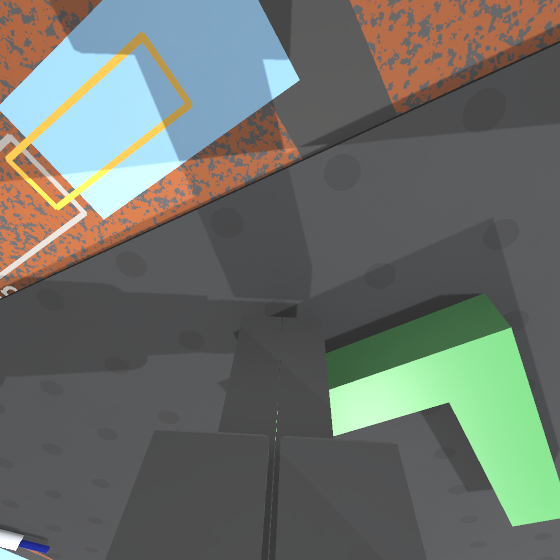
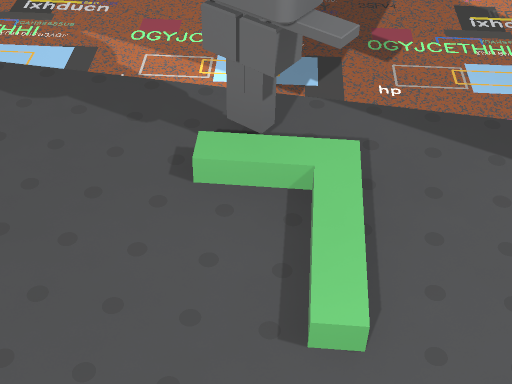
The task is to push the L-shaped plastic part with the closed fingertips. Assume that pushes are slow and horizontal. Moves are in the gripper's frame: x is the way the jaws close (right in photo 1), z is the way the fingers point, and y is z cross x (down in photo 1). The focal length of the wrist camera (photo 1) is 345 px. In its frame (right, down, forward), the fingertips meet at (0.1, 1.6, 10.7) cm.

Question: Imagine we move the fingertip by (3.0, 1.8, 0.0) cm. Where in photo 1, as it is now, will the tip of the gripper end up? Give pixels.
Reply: (370, 376)

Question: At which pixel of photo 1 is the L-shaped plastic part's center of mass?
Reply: (450, 418)

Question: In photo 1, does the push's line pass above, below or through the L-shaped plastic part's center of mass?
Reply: Through it

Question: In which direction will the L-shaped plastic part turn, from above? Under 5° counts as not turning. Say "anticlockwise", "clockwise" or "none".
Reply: none
